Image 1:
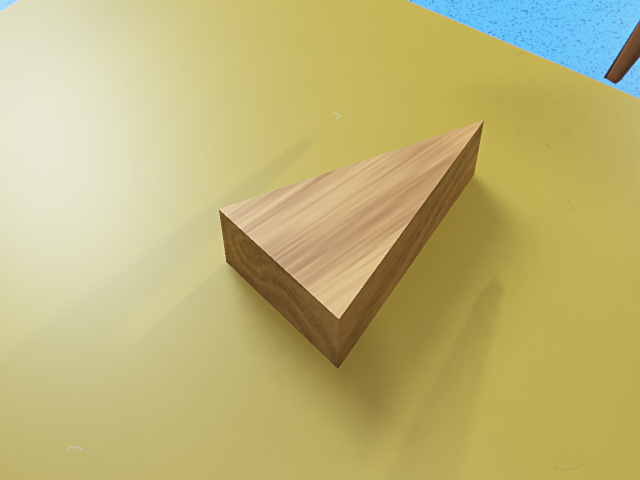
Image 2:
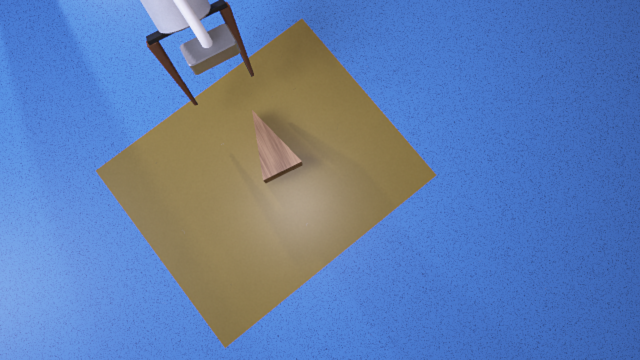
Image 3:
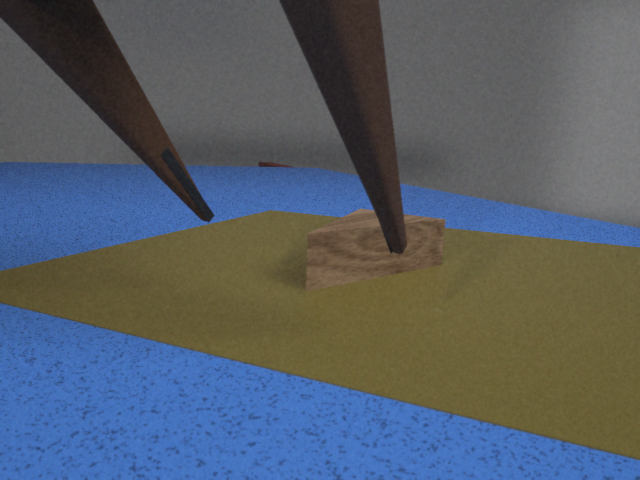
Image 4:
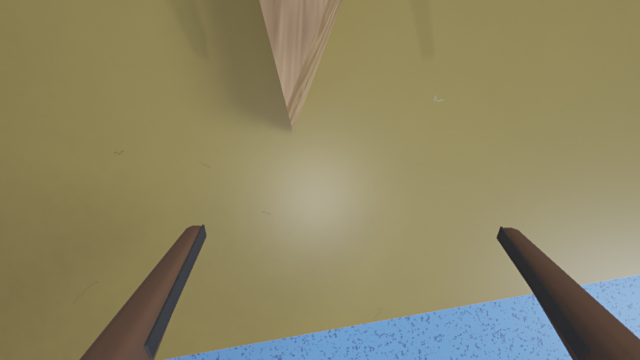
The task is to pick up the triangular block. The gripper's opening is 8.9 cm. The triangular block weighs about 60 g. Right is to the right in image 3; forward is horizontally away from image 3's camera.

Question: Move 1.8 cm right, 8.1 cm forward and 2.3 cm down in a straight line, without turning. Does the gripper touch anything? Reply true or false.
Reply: false
